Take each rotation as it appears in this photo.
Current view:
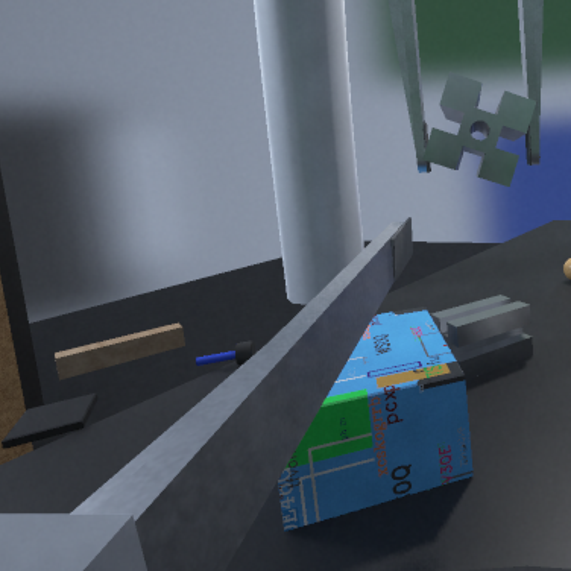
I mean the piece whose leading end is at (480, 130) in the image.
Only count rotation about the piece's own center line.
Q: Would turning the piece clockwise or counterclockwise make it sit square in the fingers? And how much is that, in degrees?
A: 21.6° counterclockwise
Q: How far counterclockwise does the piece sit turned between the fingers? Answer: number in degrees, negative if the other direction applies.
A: -21.6
